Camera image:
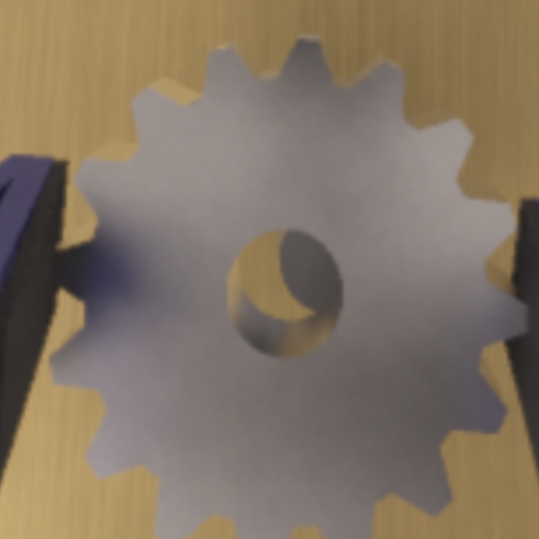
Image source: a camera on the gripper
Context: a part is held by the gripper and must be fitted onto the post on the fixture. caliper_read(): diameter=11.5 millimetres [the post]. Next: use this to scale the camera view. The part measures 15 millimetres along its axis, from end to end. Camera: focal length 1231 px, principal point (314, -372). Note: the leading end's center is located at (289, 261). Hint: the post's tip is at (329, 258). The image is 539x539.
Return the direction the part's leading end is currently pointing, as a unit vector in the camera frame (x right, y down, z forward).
[0.01, 0.28, 0.96]
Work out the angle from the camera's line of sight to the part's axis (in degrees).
11 degrees
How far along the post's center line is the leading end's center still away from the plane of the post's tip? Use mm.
Can't tell exactly from nearly end-on: about 0 to 17 mm. A look from the side would help.
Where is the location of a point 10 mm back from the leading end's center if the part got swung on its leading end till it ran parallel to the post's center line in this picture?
(292, 282)
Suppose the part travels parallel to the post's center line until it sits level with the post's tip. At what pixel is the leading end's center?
(289, 255)
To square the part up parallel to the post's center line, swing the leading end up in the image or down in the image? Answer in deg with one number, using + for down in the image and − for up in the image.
0
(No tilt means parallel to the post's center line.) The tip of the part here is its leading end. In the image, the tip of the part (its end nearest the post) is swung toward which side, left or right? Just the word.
right
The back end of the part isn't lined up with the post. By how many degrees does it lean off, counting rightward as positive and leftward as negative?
-3°
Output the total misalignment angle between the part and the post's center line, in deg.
3 degrees
